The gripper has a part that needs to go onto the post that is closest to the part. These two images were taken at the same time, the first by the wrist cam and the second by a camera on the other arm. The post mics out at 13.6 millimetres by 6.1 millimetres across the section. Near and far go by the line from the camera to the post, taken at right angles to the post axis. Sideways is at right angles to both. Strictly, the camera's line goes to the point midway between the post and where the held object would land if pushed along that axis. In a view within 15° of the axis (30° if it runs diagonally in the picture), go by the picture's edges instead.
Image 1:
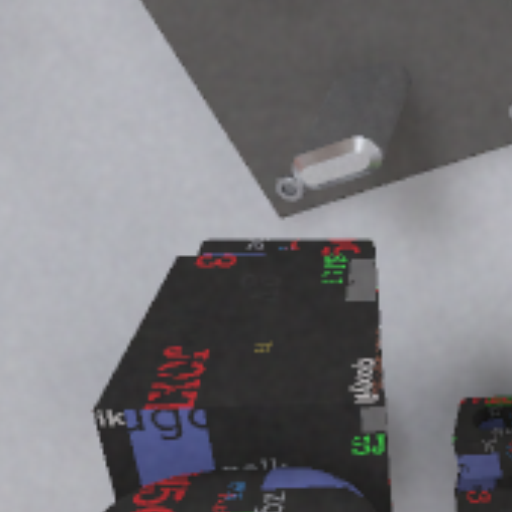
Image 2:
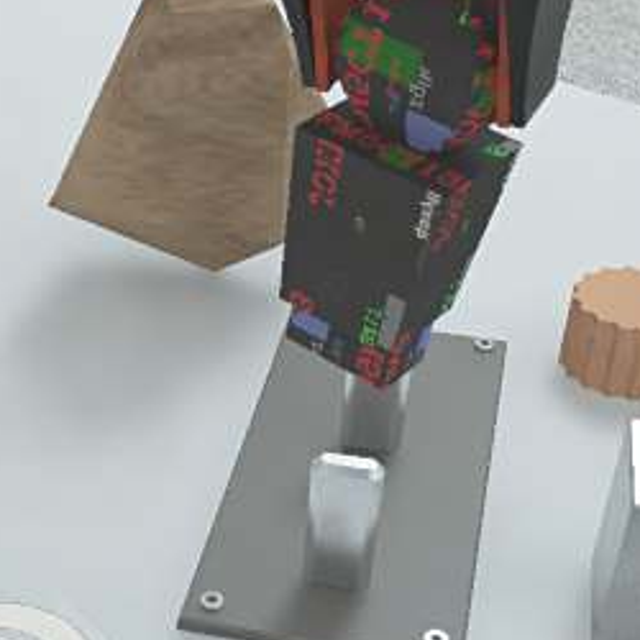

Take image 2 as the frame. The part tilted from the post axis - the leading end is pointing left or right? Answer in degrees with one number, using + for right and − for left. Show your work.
Leading end at [353, 348]
50 mm back along its center line: [427, 73]
If it were straight, that would be at [385, 60]
The difference has a component of 43.5 px right
At about 6.83 px/mm, that's 43.5 / 6.83 = 6.4 mm
Its rear end leans asin(6.4 / 50) = 7° that way, so its leading end points left
Final answer: -7
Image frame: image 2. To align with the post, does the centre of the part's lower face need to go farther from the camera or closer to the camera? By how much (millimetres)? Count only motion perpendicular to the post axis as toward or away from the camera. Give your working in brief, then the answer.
Image 2: leading end at [353, 348], post at [349, 461]
Image 1: leading end at [293, 282], post at [334, 168]
Let g be the gap along the axis, d the offset away from image 2's camera, and s the offset to the right in image 2
s ≈ -1.4 mm
In image 2 it looks 19.2 mm out along the axis: 0.81 g + 0.59 d = 19.2
In image 1 it looks 15.5 mm out along the axis: 0.52 g - 0.51 d - 0.68 s = 15.5
Solving: g = 25.5 mm, d = -2.5 mm
Final answer: farther, 2.5 mm
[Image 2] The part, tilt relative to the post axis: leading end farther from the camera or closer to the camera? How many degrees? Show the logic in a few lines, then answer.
If it were straight, the part would be seen about 58° from end-on
It's seen about 55° from end-on
Its rear end leans 58 - 55 = 3° closer to the camera, so its leading end points farther from the camera
Final answer: farther, 3°
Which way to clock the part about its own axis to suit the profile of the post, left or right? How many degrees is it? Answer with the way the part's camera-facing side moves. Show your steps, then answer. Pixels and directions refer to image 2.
Across its leading end, its midline runs from [304, 321] to [404, 376]
Matched to the post, that would run from [295, 333] to [412, 363]
So it's rolled about 24° left
Final answer: right, 24°
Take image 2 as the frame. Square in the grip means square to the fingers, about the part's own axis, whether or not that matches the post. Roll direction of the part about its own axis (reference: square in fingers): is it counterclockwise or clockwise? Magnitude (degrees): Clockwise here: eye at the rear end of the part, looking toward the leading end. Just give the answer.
clockwise, 6°
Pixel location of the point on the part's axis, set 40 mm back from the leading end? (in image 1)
[256, 497]
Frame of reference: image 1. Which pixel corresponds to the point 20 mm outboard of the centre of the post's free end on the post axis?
[302, 241]
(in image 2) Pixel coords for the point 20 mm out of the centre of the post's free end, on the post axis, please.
[359, 368]
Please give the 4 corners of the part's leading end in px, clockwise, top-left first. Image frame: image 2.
[283, 337], [325, 307], [424, 360], [383, 393]
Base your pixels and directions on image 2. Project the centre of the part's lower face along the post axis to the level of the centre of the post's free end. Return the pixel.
[340, 467]
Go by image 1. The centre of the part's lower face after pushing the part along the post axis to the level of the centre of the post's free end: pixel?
[335, 185]
